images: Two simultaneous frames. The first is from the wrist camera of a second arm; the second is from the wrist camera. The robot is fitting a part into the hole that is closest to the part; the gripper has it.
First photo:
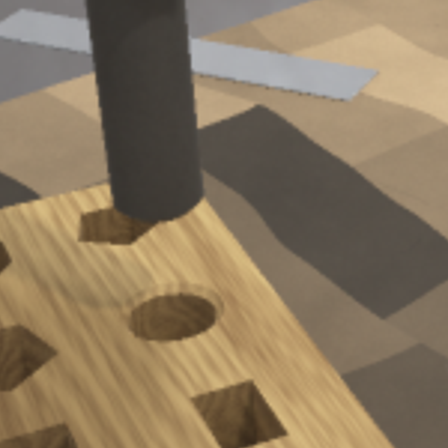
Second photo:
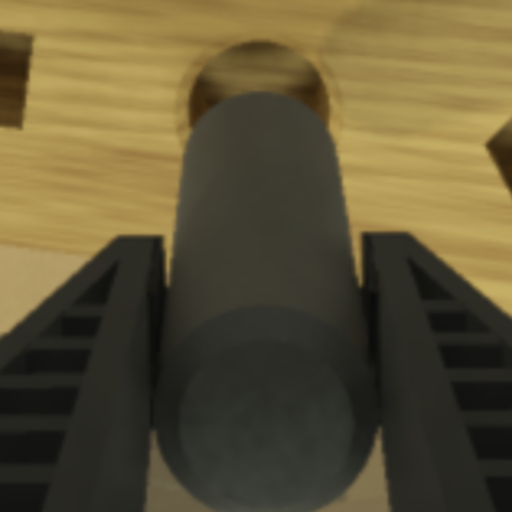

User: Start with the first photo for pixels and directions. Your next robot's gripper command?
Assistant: It's lined up and straight, so guide it straight in.
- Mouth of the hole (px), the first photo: x=171, y=311
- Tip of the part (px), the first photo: x=159, y=205
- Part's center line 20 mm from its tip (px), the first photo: x=147, y=107
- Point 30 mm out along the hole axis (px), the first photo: x=156, y=173
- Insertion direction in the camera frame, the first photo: [0.02, 0.86, 0.50]
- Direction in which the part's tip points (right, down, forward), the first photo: [0.03, 0.86, 0.50]
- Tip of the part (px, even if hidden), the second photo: x=260, y=163
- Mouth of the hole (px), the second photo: x=259, y=114
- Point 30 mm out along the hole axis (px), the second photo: x=260, y=179
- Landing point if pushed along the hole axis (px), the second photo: x=259, y=113
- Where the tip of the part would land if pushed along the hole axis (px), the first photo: x=171, y=310
